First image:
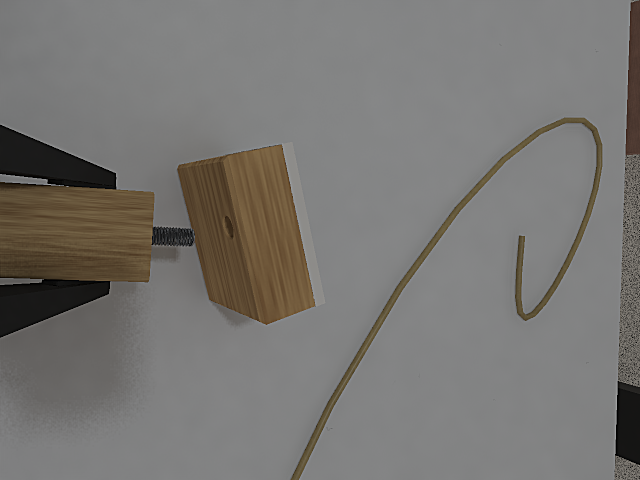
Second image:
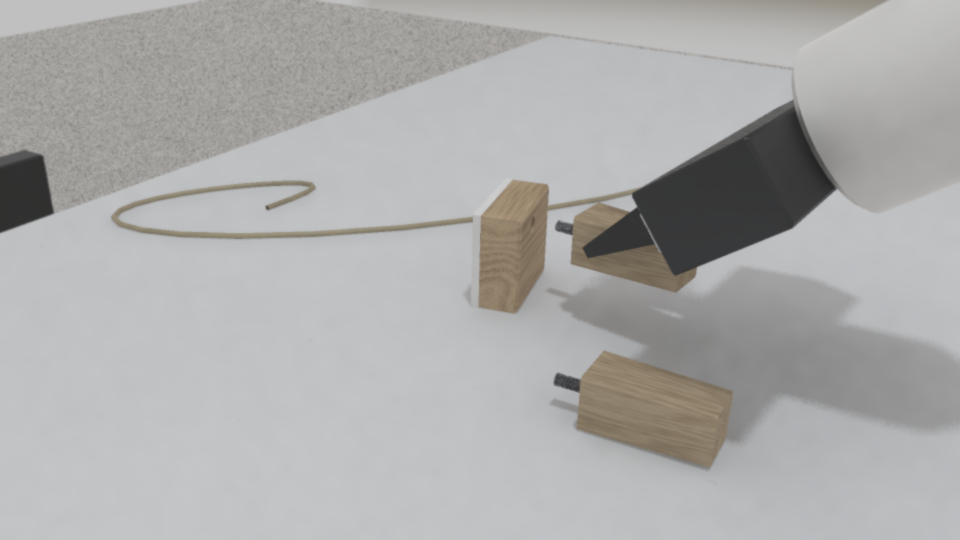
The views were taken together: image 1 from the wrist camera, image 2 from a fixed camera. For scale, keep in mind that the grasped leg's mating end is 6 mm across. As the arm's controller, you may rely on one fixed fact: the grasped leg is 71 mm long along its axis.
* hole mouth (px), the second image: (532, 224)
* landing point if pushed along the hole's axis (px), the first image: (229, 227)
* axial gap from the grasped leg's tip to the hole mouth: 13.1 mm
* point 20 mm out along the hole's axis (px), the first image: (169, 243)
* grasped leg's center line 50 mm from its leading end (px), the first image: (13, 229)

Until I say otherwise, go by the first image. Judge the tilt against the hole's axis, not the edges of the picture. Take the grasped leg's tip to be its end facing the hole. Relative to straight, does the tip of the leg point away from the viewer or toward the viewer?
away
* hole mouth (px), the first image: (227, 227)
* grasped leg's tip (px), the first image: (192, 237)

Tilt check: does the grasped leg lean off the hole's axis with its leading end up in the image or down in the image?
down

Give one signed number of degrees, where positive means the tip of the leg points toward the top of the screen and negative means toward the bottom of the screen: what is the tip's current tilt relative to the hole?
-18

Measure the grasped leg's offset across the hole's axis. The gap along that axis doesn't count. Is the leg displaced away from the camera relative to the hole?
No

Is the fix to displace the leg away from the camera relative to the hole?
Yes
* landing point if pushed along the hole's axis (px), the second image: (532, 221)
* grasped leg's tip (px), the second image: (557, 225)
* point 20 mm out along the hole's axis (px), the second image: (571, 230)
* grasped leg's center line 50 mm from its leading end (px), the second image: (647, 250)

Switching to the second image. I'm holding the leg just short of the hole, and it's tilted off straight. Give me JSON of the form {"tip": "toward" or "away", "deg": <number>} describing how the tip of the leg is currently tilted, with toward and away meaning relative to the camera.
{"tip": "away", "deg": 17}

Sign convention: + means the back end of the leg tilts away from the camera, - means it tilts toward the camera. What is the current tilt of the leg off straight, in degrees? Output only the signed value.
-17
